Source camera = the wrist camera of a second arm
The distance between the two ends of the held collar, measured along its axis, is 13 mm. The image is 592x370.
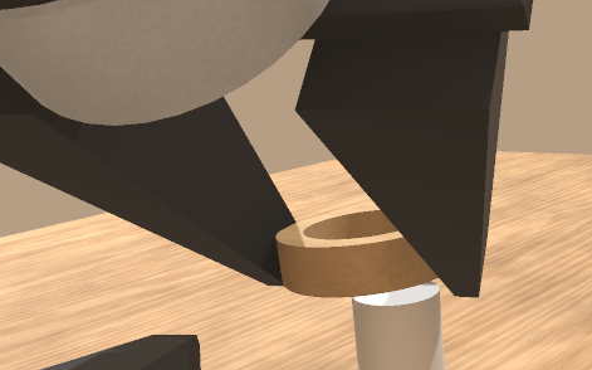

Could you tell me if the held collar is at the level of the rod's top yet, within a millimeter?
No
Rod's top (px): [395, 291]
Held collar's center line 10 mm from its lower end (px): [367, 233]
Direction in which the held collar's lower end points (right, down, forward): [0.12, 0.97, 0.19]
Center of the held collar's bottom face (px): [372, 269]
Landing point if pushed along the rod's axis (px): [373, 291]
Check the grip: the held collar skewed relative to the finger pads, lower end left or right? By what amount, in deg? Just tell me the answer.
Right, 5°
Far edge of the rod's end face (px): [393, 278]
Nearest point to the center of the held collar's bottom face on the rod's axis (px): [393, 268]
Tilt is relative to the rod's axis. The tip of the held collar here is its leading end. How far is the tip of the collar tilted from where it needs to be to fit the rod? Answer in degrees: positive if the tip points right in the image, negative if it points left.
+3°
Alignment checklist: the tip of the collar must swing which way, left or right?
left
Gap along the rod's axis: 6.3 mm
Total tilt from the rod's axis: 3°
